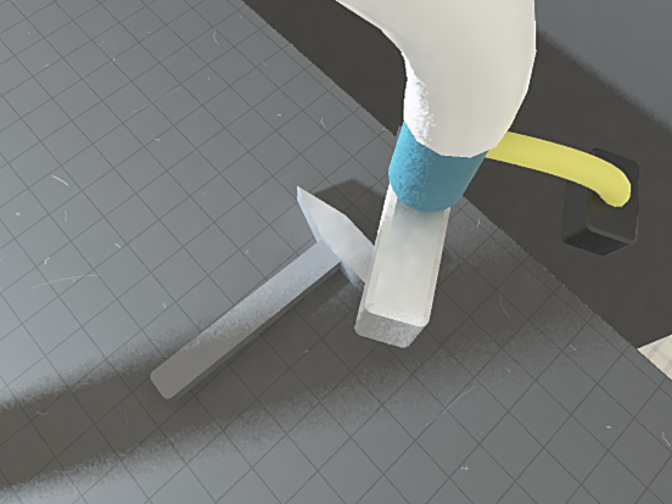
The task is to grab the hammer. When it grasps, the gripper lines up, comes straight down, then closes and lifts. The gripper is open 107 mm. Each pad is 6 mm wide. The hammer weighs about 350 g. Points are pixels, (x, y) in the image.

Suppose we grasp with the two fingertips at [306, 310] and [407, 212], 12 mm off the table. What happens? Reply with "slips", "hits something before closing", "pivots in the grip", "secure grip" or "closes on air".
secure grip
